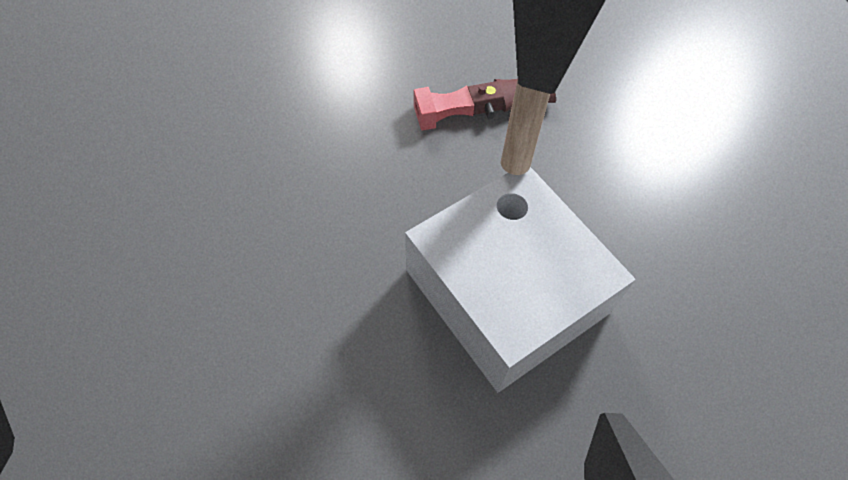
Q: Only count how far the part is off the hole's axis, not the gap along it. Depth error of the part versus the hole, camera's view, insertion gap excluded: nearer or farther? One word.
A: farther

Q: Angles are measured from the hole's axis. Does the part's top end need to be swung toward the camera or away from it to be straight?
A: The top end needs to be swung toward the camera.

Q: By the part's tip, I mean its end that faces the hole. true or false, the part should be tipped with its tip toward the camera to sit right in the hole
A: false

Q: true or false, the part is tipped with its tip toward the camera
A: true
